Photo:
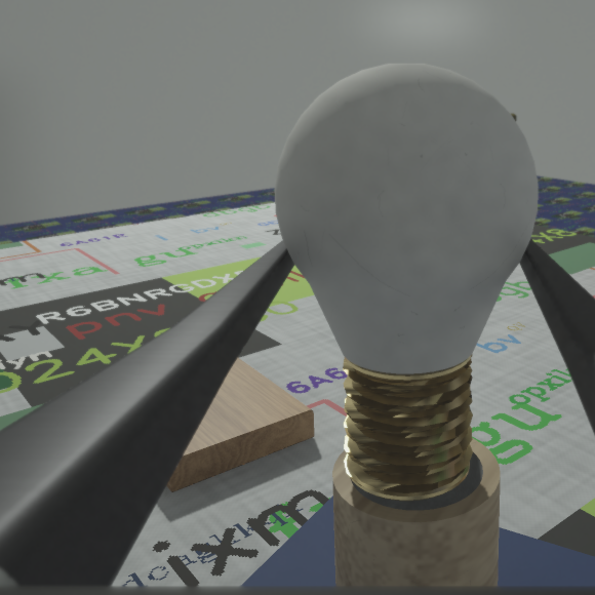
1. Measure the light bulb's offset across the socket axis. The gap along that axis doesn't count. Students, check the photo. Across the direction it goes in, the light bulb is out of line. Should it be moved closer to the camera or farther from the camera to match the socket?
Farther

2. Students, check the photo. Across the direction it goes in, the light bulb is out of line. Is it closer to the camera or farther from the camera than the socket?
Closer

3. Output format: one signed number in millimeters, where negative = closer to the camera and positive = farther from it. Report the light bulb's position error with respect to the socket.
-2.5

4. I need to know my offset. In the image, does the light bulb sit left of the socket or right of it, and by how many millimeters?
Left of it, 1.6 mm

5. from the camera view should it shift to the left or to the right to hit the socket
to the right
